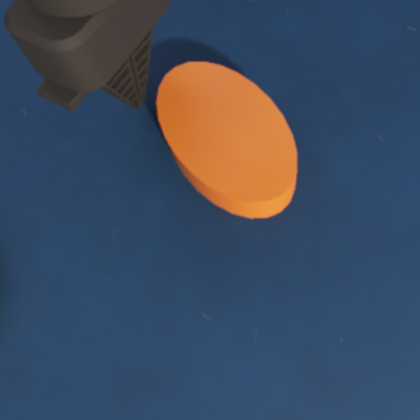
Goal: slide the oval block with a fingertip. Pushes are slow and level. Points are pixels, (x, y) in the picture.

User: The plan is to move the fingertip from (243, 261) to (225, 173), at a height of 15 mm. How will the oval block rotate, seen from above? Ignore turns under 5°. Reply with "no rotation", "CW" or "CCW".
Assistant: no rotation
